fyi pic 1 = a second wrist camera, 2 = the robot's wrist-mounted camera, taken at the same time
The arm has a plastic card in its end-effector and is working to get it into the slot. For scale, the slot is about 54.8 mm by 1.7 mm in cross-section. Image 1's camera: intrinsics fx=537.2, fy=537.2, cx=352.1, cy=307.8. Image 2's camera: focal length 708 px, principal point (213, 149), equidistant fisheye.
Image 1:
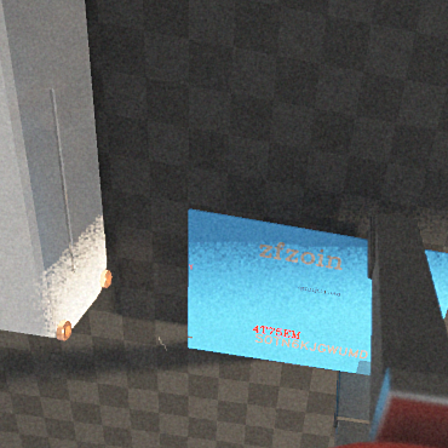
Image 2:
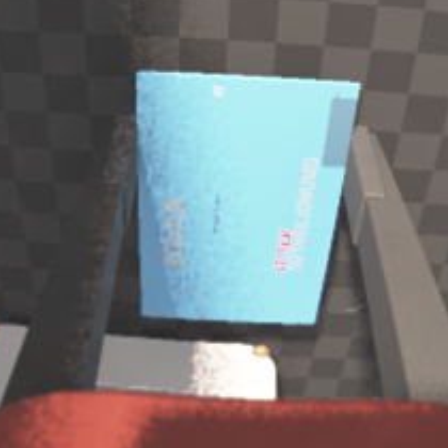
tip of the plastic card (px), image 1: (188, 283)
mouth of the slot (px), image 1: (64, 189)
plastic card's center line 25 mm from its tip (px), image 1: (263, 296)
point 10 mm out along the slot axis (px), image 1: (99, 195)
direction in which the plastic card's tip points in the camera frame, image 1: [-0.98, -0.16, -0.08]
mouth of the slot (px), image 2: (139, 389)
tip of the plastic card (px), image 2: (228, 319)
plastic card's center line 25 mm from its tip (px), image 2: (233, 262)
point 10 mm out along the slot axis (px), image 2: (138, 372)
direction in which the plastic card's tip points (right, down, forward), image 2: [-0.04, 0.82, 0.57]
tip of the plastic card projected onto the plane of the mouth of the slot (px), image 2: (222, 384)
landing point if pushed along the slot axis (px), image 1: (81, 266)
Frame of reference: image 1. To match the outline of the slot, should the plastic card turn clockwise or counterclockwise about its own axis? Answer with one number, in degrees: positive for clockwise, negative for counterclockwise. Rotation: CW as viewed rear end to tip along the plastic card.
1.2
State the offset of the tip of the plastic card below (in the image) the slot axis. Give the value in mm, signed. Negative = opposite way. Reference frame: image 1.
22.2
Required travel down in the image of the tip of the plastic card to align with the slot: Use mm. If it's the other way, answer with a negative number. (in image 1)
-22.2
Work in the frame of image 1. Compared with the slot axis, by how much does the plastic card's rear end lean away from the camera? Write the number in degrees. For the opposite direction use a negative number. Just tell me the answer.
0.0
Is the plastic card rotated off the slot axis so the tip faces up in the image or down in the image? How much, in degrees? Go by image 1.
0.0°
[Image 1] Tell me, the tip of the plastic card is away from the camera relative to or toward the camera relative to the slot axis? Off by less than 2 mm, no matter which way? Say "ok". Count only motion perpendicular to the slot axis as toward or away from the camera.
away
